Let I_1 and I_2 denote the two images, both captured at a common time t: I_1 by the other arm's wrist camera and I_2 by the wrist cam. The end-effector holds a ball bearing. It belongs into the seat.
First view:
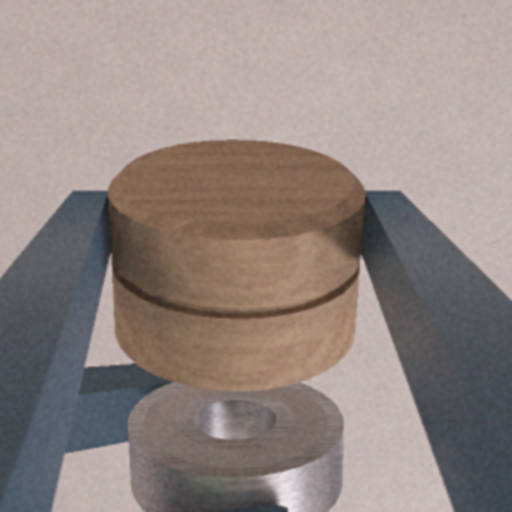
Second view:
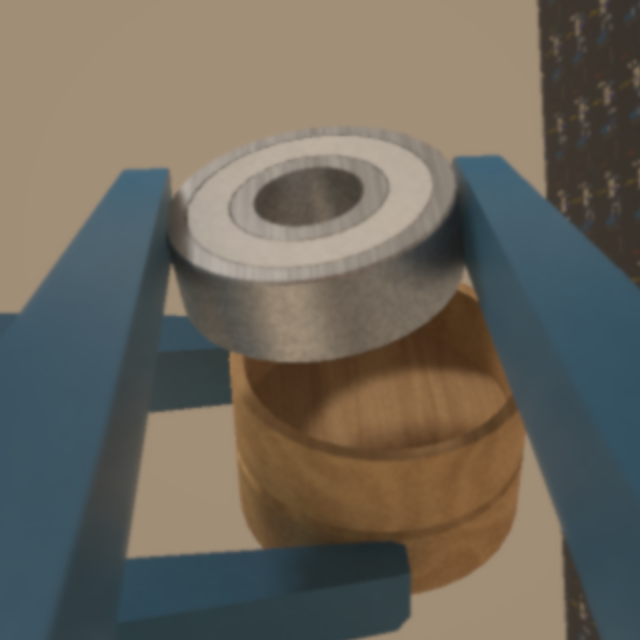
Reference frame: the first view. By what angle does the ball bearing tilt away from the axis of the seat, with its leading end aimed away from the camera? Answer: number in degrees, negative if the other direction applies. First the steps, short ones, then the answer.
Leading end at (235, 418)
10 mm back along its center line: (236, 477)
If it were straight, that would be at (234, 472)
The difference has a component of 5.6 px nearer to the camera
At about 4.21 px/mm, that's 5.6 / 4.21 = 1.3 mm
Its rear end leans asin(1.3 / 10) = 7° that way, so its leading end points further from the camera
=> 7
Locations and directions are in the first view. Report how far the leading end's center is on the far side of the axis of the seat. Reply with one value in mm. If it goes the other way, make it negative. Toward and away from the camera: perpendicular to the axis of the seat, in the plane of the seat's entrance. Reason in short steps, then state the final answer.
The first view: leading end at (235, 418), seat at (234, 323)
The second view: leading end at (321, 270), seat at (380, 352)
Let g be the gap along the axis, d the offset away from the first view's camera, and s the offset to the right in the first view
s ≈ 0.4 mm
In the first view it looks 14.5 mm out along the axis: 0.87 g - 0.5 d = 14.5
In the second view it looks -6.9 mm across the axis (right is positive): 0.98 d - 0.17 s = -6.9
Solving: g = 12.7 mm, d = -7.0 mm
=> -7.0
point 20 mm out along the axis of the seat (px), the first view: (232, 430)
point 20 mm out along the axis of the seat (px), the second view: (383, 214)
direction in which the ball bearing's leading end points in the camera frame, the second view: [0.16, 0.83, 0.54]
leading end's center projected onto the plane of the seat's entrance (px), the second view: (323, 355)
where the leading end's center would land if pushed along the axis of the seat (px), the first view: (236, 346)
